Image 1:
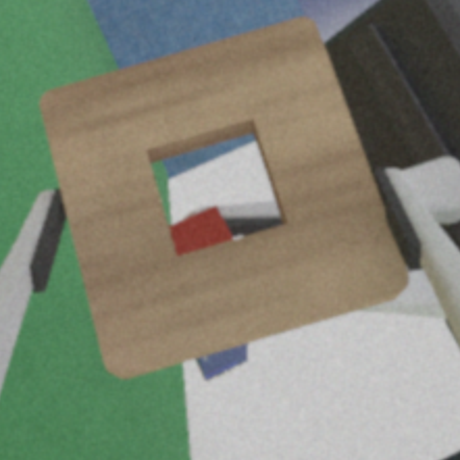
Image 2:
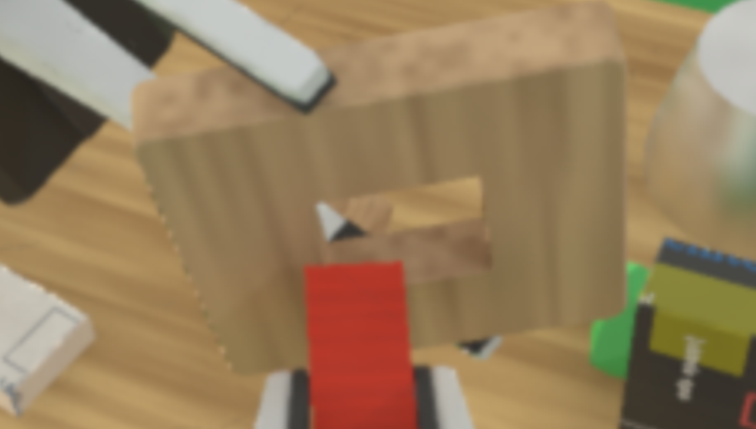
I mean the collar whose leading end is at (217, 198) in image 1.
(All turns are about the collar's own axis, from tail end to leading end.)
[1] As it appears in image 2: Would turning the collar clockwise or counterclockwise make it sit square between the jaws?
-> counterclockwise

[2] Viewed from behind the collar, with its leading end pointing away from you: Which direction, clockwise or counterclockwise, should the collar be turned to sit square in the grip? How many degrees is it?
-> clockwise, 13 deg
